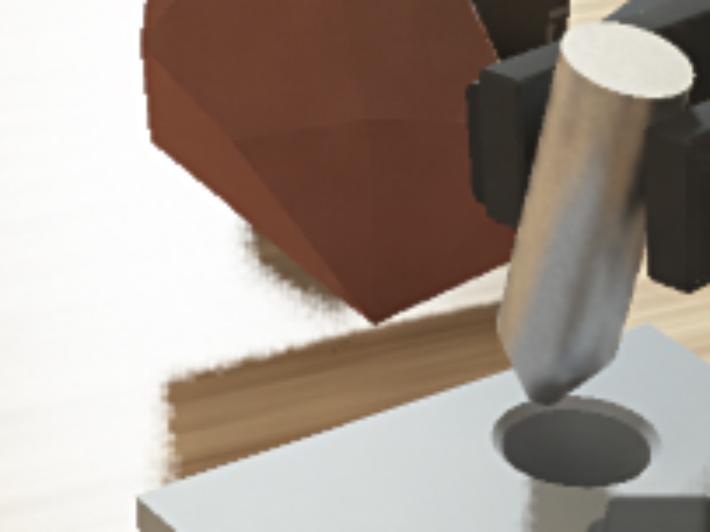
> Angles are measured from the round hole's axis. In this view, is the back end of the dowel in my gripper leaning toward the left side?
No

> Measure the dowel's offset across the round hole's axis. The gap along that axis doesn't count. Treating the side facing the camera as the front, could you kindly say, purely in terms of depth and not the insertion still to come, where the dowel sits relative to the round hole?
Behind it

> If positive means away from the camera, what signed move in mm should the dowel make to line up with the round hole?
-3.7 mm

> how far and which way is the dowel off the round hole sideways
3.7 mm left

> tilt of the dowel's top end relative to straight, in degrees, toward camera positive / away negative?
+6.0°

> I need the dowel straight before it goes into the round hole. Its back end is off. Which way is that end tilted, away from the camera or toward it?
Toward the camera.

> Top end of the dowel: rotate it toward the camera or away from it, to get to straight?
Away
